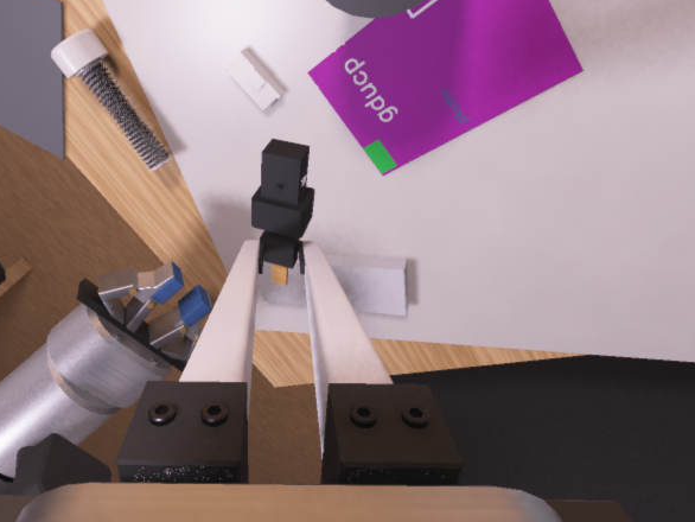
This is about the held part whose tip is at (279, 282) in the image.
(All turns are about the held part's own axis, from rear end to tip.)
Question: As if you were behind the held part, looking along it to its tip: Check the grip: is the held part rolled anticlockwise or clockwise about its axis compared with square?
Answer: Clockwise

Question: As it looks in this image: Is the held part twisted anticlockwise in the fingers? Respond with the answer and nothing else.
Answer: No

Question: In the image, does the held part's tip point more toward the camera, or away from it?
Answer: Away
